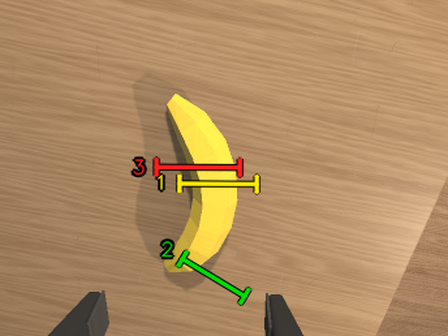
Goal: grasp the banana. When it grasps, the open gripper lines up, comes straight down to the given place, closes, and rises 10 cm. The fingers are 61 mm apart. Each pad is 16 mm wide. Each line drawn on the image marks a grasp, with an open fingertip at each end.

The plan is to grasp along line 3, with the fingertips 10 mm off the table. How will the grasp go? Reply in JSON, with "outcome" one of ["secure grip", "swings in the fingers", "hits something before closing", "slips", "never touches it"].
{"outcome": "secure grip"}
